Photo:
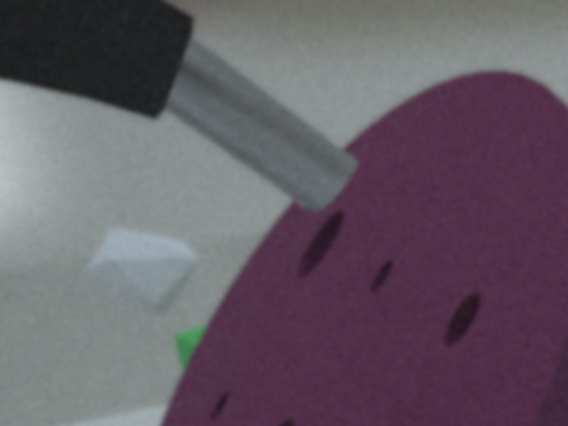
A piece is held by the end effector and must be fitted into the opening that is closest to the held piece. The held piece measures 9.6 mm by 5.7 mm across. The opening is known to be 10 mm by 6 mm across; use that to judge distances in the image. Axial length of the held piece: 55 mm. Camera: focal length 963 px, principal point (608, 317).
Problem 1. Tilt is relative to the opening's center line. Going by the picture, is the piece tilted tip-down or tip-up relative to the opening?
tip-down
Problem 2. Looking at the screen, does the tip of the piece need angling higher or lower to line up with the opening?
Higher
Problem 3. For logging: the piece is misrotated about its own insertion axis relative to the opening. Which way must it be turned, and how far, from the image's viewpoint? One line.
counterclockwise 21 degrees
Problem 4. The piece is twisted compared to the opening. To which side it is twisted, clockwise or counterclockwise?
Clockwise
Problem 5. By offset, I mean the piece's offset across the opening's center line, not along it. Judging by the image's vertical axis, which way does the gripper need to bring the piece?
Down
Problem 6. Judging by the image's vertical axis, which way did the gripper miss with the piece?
Up
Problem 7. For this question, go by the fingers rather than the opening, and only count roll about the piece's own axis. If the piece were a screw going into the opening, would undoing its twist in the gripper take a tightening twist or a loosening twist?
It would take a loosening twist of 21 degrees.
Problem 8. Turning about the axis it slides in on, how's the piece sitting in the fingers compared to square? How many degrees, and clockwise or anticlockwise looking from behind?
21 degrees clockwise
